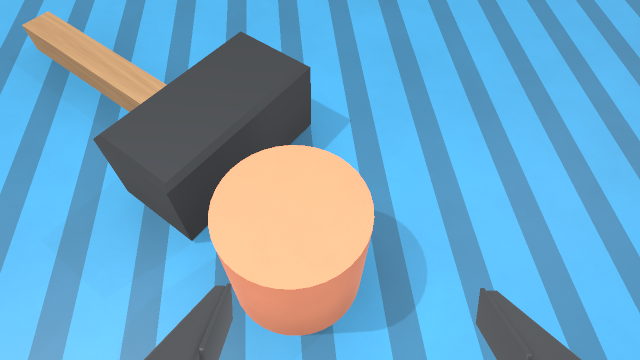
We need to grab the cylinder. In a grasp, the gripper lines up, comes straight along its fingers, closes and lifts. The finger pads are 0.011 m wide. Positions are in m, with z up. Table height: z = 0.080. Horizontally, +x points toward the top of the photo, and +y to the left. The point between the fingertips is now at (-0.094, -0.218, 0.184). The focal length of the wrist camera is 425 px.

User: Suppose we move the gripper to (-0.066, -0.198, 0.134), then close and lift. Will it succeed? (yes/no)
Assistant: no
